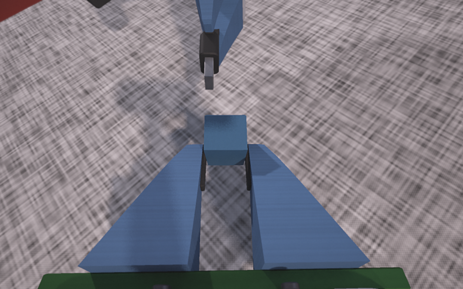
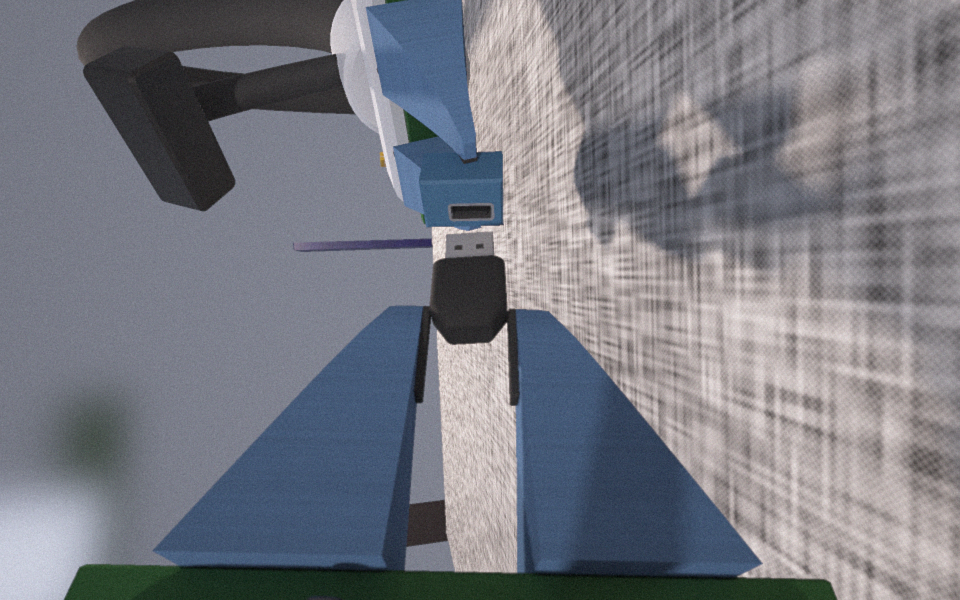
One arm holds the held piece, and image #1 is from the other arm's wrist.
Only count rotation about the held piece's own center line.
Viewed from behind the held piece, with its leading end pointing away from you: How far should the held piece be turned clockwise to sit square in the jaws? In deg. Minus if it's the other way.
7
